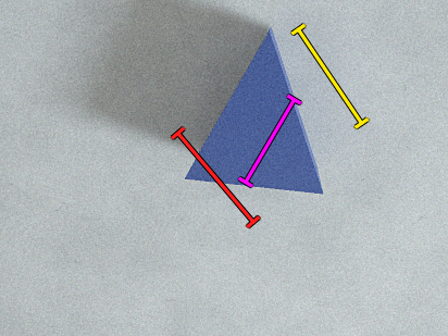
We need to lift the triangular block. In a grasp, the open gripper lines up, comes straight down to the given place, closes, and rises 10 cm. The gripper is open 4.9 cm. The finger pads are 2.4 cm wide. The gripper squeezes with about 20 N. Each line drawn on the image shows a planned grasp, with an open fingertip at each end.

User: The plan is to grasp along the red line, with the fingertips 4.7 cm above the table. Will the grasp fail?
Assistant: Yes
